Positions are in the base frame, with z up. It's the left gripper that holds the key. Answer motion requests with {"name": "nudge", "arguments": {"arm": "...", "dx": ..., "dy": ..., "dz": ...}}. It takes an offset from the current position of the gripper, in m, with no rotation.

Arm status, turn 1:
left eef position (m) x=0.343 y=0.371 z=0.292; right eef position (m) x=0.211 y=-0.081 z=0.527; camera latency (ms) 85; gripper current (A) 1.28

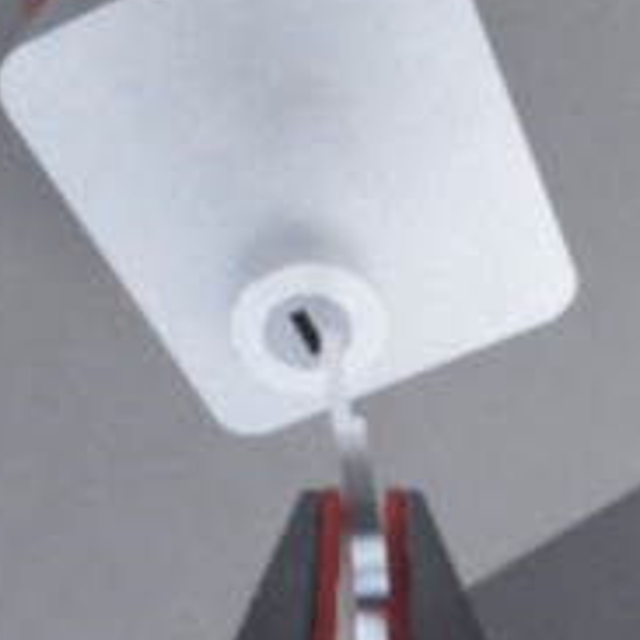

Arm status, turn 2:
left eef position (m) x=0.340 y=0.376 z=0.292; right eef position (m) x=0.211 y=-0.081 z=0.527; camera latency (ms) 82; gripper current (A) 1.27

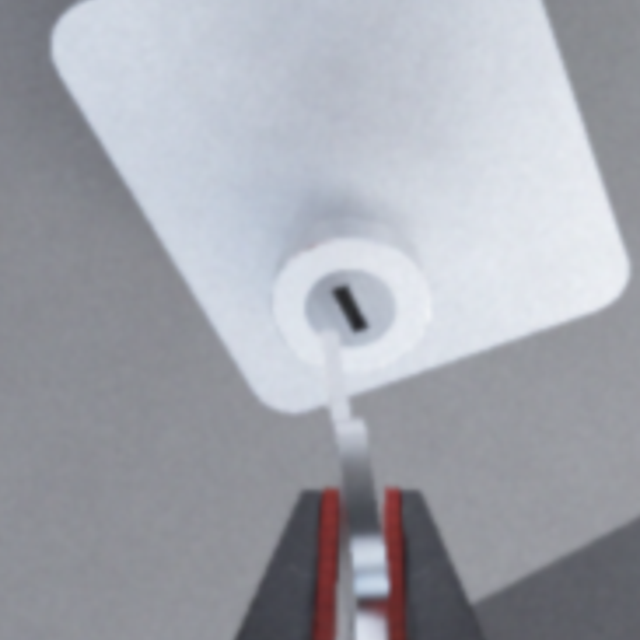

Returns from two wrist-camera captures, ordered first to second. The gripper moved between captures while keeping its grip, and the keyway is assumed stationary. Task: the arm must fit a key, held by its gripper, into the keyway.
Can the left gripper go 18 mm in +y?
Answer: {"name": "nudge", "arguments": {"arm": "left", "dx": 0.000, "dy": 0.018, "dz": 0.000}}
